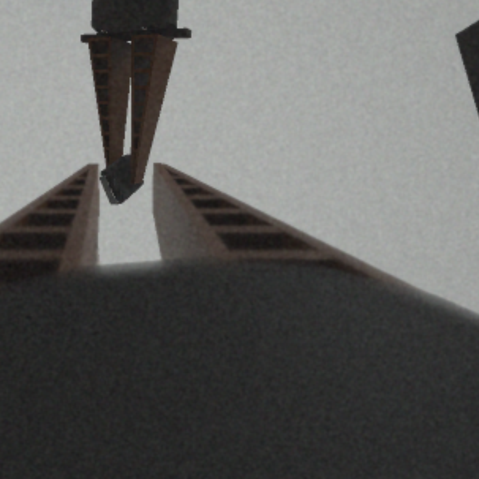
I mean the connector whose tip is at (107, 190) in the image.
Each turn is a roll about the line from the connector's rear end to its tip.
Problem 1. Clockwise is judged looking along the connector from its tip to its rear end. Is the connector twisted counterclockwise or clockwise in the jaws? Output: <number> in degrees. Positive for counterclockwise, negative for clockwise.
20
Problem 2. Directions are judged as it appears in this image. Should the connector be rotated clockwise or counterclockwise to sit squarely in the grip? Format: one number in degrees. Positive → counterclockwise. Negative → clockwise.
-20
